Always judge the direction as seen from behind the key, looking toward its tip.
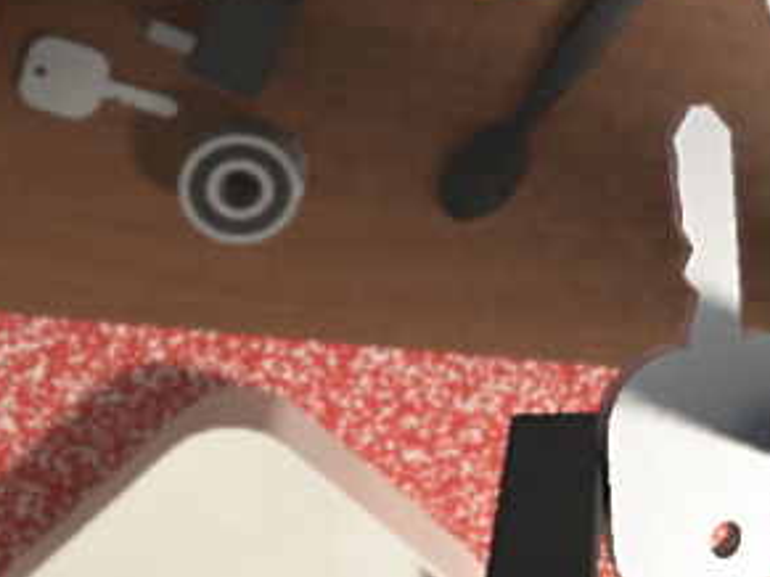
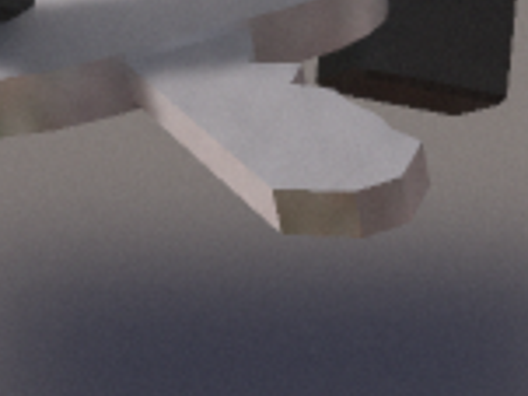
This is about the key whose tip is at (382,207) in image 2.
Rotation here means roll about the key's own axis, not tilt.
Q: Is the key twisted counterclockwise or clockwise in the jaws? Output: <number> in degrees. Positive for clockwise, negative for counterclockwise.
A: 26.9
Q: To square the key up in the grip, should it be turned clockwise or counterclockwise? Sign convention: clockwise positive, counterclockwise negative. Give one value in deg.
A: -26.9
